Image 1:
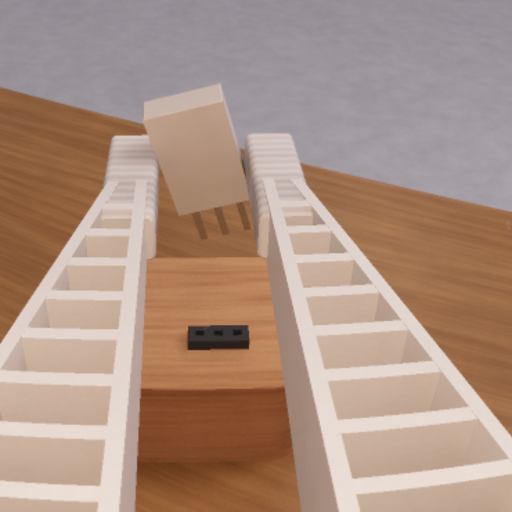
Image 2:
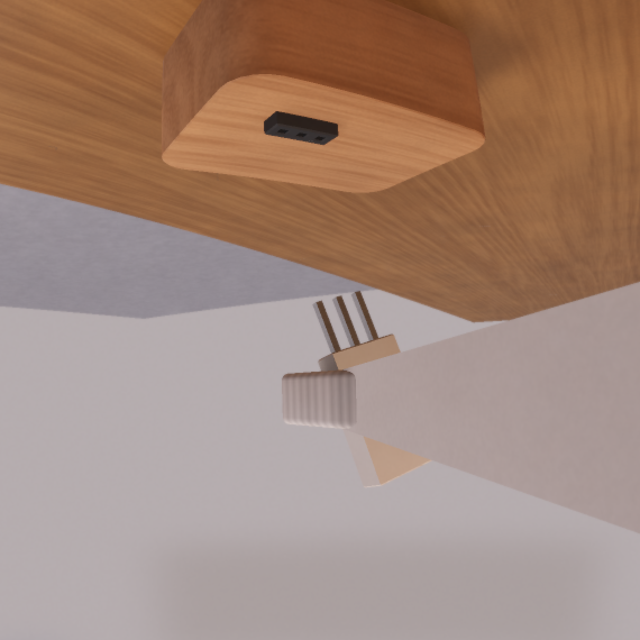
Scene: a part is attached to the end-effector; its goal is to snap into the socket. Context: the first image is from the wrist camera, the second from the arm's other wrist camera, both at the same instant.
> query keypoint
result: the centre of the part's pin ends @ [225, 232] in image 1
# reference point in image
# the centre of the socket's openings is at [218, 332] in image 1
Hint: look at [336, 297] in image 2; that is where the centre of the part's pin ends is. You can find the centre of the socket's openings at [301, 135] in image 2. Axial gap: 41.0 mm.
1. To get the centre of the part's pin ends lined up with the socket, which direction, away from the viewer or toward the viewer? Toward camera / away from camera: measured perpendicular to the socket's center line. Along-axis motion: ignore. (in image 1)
away
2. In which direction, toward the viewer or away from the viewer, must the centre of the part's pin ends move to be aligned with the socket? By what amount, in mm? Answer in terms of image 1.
away, 11 mm
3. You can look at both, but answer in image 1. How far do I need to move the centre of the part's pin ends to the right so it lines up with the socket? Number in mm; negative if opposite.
-1
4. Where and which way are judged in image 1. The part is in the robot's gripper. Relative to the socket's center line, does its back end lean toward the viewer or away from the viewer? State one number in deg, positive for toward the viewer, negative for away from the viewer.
13
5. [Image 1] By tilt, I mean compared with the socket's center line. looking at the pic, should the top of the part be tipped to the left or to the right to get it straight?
right
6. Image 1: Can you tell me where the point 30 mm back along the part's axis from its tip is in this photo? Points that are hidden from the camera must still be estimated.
[192, 133]
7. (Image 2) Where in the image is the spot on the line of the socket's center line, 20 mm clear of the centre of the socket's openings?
[306, 214]
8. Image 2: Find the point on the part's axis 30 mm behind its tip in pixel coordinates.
[388, 433]
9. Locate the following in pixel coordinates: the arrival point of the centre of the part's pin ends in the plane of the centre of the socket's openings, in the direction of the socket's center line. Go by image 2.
[325, 116]
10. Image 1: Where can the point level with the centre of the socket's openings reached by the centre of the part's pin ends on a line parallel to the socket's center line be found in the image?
[221, 361]
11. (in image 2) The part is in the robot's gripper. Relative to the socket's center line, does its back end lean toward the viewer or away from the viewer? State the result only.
toward
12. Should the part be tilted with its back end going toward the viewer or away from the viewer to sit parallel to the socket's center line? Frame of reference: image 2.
away
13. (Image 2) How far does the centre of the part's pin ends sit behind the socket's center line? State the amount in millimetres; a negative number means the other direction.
-10
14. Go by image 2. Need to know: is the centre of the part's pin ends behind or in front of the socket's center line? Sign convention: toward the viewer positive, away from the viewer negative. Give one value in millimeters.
10
